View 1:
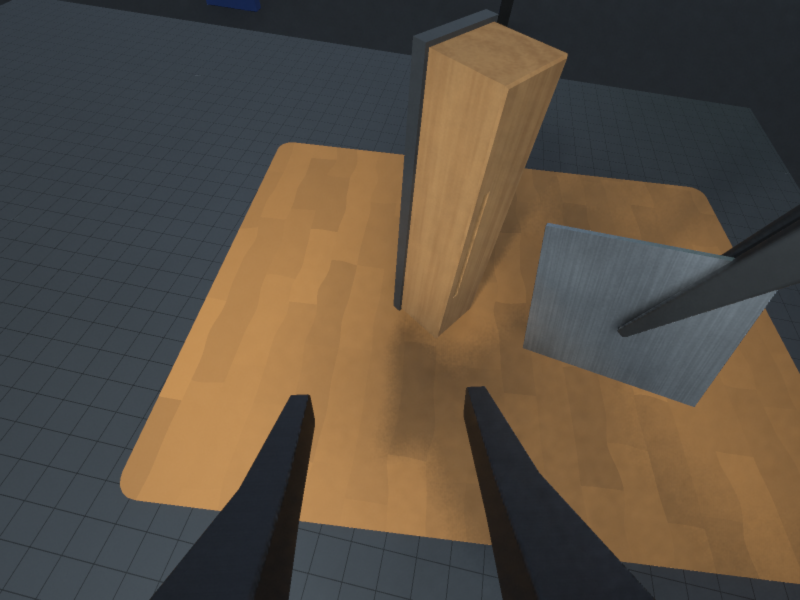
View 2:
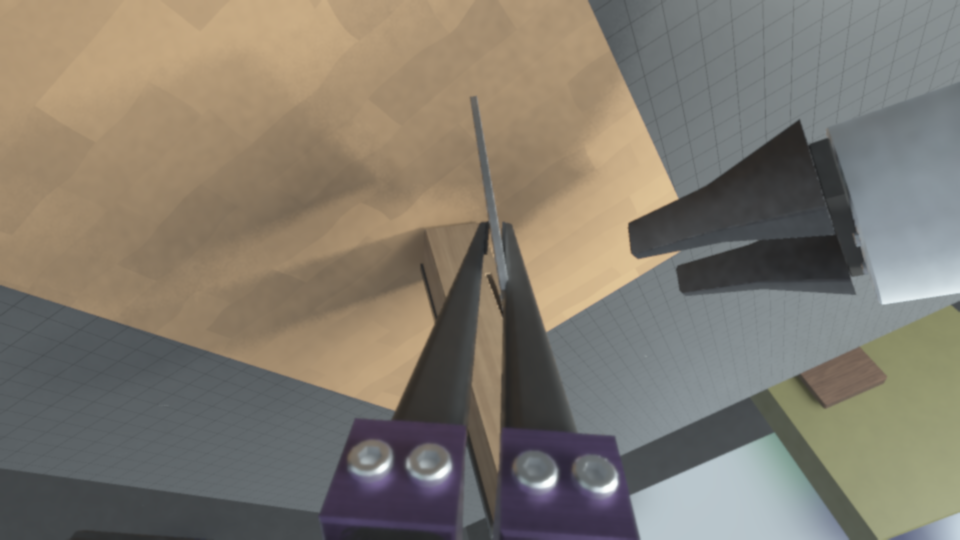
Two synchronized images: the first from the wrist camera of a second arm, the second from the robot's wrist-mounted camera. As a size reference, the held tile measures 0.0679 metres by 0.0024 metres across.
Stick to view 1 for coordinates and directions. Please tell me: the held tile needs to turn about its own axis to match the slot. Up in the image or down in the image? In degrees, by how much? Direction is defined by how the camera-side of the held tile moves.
8° down

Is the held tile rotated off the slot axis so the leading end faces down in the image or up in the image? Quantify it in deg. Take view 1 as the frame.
21° down

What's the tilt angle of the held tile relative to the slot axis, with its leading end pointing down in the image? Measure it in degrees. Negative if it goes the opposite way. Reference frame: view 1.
+21

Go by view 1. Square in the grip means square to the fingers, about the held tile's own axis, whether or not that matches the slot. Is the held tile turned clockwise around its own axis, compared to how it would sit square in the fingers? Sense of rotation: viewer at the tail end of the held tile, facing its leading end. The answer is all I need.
no

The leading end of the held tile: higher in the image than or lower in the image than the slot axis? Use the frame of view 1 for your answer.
higher

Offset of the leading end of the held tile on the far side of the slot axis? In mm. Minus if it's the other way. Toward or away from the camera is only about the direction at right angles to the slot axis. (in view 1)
+7.5

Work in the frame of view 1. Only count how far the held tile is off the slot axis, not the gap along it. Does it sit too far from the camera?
Yes.
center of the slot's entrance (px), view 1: (468, 253)
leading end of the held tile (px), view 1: (533, 293)
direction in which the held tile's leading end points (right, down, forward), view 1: [-0.85, -0.28, 0.45]
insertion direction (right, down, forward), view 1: [-0.70, -0.62, 0.37]
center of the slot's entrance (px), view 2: (508, 325)
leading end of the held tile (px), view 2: (500, 277)
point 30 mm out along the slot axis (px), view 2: (517, 285)
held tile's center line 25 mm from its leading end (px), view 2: (496, 251)
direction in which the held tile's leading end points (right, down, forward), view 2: [0.09, 0.40, 0.91]
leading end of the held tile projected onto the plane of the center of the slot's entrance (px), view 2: (491, 322)
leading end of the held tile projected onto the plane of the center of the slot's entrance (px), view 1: (476, 251)

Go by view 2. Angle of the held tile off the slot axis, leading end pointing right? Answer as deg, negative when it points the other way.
+6

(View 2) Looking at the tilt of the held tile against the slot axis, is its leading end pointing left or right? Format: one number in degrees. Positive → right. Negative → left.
+6

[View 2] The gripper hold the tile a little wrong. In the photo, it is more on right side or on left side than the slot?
Left side

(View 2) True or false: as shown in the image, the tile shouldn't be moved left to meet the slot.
True
